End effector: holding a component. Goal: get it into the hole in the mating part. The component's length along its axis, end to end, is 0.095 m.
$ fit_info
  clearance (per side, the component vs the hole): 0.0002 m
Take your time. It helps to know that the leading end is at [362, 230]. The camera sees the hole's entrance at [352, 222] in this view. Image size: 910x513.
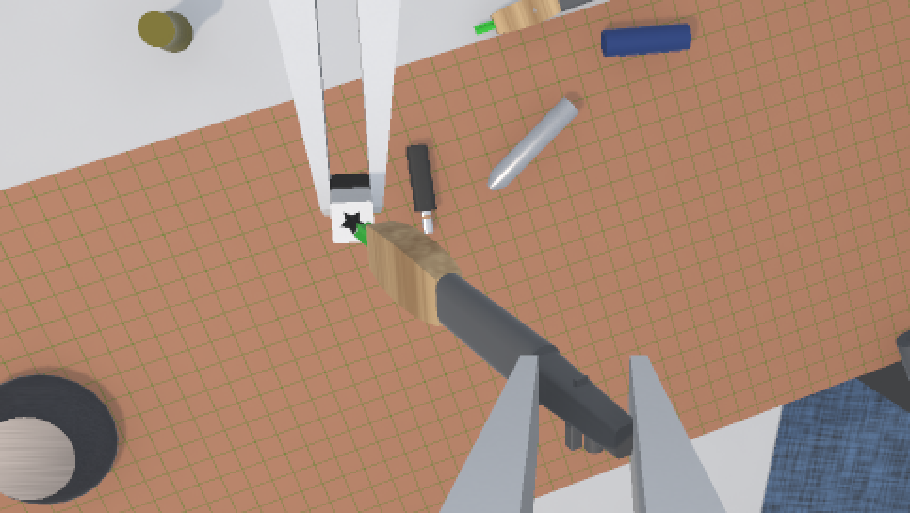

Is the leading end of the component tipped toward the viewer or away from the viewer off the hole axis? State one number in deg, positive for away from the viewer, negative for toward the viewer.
0
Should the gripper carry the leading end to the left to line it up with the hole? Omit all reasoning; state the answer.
yes
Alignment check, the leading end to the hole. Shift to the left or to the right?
left
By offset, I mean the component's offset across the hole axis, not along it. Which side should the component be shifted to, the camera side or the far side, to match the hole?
The far side, 2.5 mm.
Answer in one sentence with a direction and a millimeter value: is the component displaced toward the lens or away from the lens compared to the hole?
It is displaced 2.5 mm toward the lens.
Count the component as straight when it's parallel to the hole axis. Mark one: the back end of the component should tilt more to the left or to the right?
left
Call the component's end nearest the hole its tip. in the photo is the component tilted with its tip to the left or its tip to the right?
left
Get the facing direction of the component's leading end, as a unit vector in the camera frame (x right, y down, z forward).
[-0.55, -0.36, 0.75]
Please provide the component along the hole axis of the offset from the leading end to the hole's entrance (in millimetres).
12.6
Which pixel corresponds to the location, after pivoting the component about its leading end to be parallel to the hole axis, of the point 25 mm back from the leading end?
[366, 274]
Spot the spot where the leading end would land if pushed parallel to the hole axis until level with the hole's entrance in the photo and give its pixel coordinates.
[361, 211]
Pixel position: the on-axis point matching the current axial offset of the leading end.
[353, 241]
